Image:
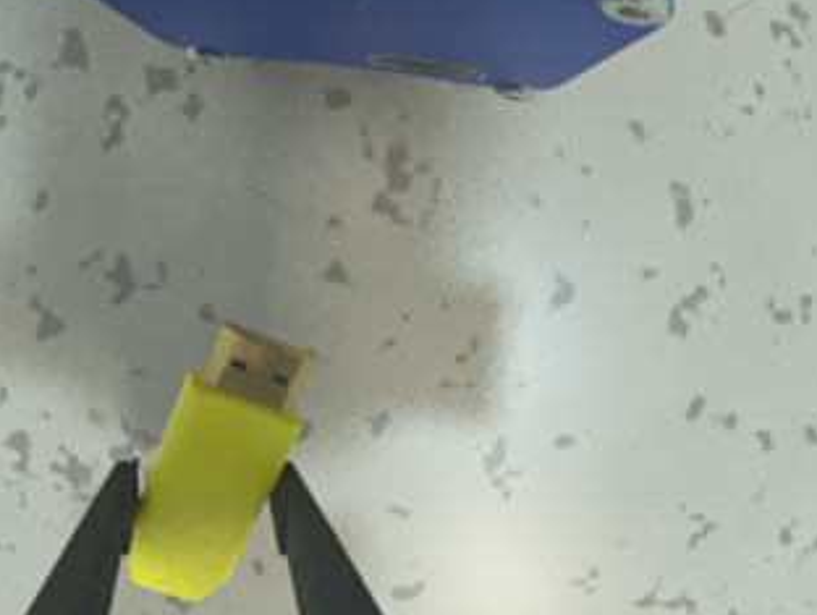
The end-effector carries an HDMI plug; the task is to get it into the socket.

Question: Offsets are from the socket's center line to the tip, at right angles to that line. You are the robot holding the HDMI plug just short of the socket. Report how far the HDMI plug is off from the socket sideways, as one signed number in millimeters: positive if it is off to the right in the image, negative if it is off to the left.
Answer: -17.1 mm
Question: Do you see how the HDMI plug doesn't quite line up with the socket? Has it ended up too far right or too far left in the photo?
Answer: It's ended up too far left.
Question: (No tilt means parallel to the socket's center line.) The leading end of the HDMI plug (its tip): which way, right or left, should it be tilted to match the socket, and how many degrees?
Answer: Left, 16°
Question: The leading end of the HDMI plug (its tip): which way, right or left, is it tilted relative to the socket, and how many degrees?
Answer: Right, 16°
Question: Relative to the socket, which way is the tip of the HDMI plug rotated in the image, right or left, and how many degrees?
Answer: Right, 16 degrees
